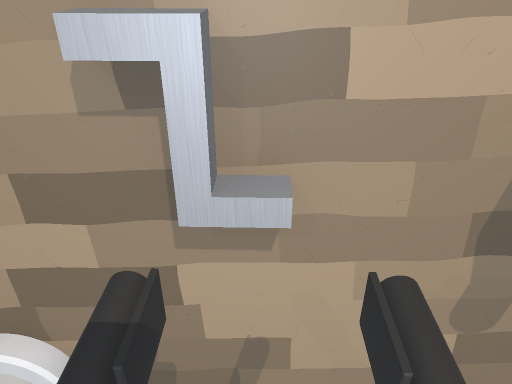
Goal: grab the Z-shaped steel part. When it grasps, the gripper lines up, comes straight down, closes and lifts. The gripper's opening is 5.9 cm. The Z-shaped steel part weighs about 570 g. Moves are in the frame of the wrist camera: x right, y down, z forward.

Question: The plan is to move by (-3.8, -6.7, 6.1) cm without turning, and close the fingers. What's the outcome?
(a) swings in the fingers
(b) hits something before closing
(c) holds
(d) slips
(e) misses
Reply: c

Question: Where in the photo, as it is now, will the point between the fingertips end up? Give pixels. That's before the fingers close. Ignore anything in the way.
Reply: (176, 111)

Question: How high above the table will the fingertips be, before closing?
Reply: 1.5 cm

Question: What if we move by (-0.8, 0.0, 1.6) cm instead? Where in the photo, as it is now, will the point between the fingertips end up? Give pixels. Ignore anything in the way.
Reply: (238, 283)

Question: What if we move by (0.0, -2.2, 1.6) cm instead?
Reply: (261, 217)

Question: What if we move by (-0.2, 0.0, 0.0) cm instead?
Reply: (255, 295)

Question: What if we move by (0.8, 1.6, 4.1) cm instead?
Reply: (281, 309)

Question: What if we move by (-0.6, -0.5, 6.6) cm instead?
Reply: (246, 246)

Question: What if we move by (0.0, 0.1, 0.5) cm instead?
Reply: (262, 294)

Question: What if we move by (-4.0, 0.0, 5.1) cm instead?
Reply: (166, 263)

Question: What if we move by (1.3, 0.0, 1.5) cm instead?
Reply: (302, 283)
